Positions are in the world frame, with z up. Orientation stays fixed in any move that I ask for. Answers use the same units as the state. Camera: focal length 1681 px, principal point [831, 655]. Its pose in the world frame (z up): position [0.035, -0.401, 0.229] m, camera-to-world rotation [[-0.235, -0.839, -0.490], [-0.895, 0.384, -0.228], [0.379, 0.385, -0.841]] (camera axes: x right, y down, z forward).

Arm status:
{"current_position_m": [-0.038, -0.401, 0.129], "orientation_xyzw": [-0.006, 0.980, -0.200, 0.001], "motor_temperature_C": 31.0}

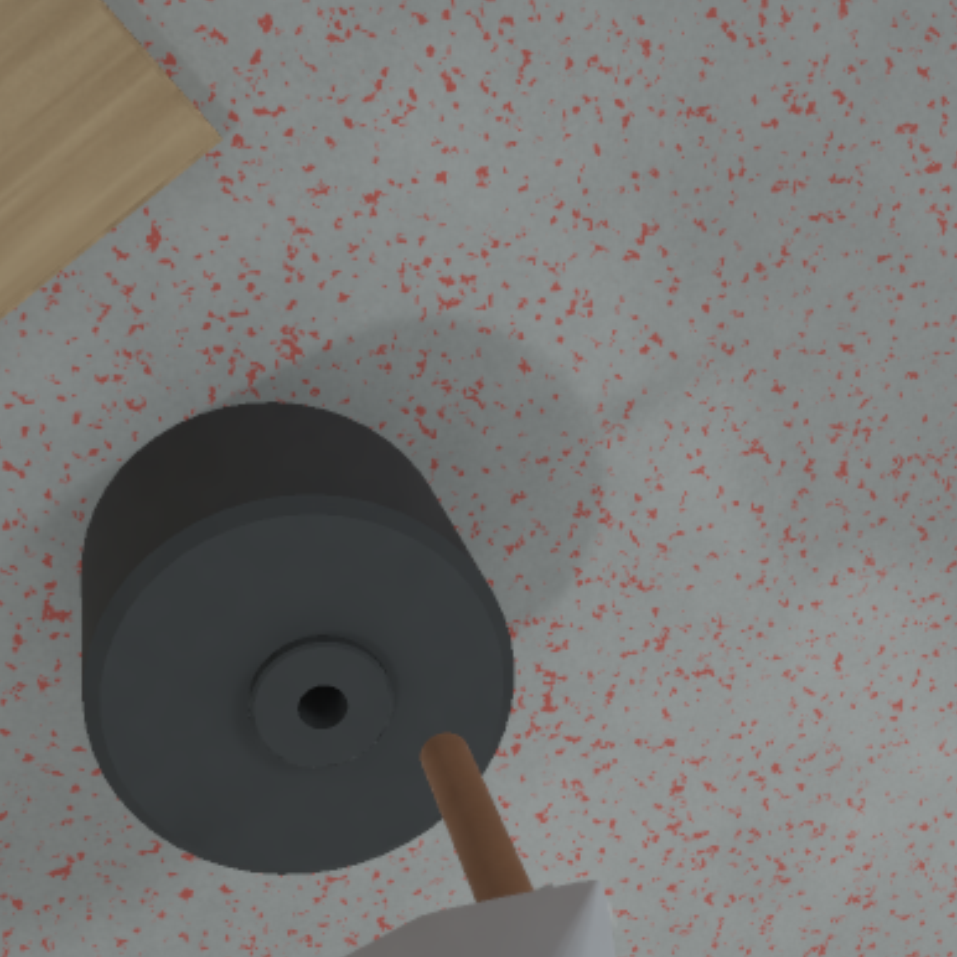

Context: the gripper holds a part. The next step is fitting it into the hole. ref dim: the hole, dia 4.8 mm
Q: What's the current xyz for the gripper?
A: [-0.038, -0.401, 0.129]
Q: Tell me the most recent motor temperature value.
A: 31.0 C
